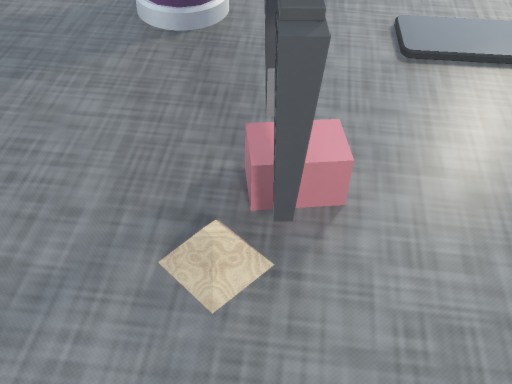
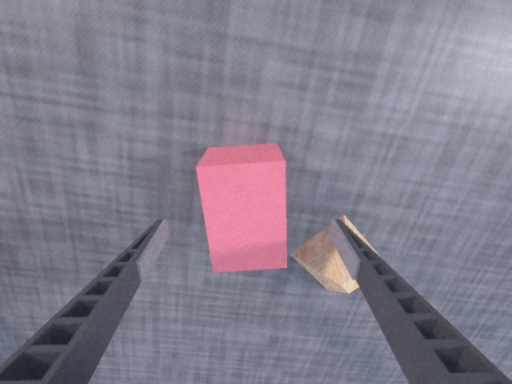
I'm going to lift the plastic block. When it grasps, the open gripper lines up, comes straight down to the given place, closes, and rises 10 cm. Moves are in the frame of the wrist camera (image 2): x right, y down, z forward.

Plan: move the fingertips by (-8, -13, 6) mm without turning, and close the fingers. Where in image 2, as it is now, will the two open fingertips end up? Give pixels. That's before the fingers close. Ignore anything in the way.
(157, 204) and (312, 204)

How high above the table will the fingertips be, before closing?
13 mm

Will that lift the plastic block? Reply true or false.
true

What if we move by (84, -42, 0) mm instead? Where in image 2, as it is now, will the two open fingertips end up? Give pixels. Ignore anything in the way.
(316, 152) and (475, 153)
